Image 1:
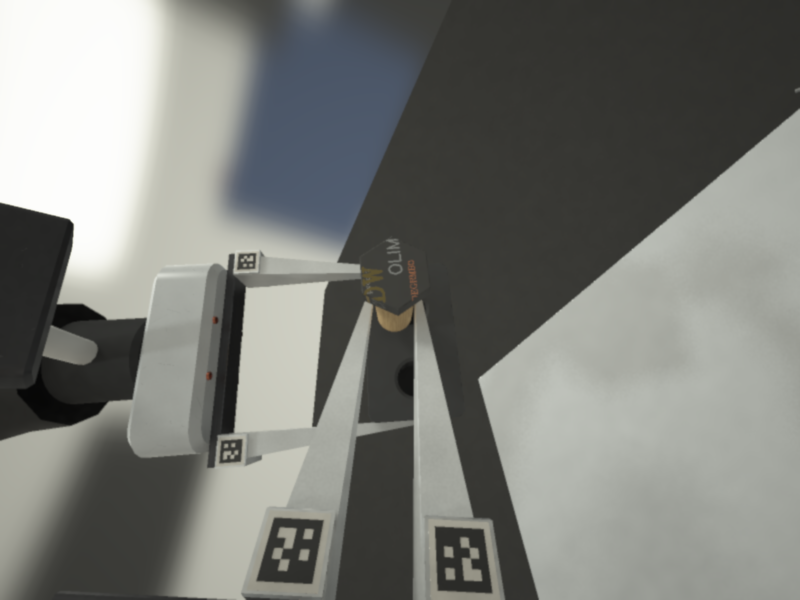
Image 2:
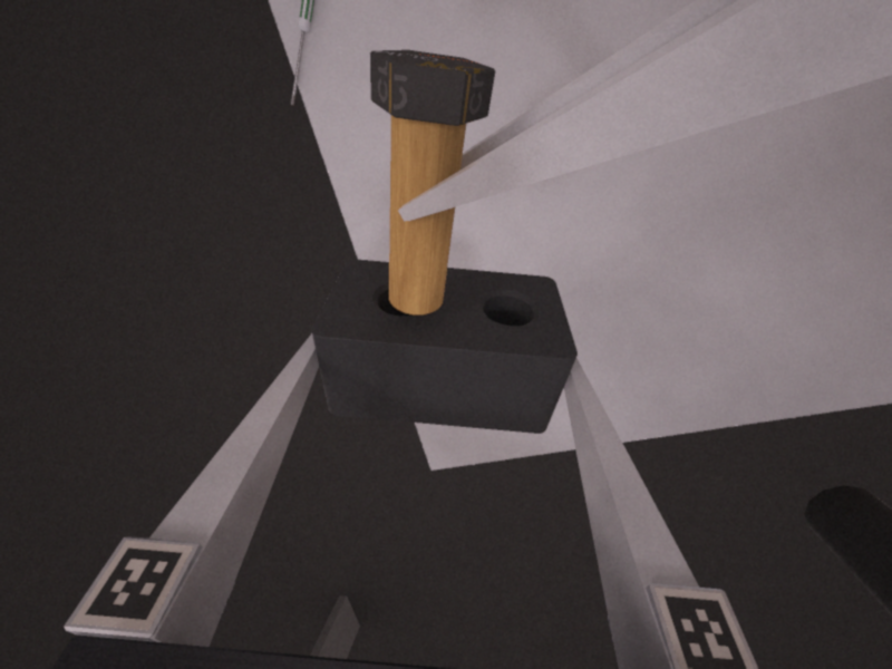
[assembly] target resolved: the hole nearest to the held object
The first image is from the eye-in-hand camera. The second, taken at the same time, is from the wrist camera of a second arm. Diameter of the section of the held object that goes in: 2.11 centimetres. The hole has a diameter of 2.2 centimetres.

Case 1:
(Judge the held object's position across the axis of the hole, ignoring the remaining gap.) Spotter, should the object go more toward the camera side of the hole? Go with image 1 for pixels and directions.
No
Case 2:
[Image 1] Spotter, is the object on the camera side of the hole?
Yes
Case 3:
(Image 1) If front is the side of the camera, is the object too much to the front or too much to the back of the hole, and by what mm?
Too much to the front, 9 mm.
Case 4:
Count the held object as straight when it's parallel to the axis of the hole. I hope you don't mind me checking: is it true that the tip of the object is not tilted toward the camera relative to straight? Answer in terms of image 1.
Yes
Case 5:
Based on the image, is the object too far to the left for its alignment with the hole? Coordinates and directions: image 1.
Yes
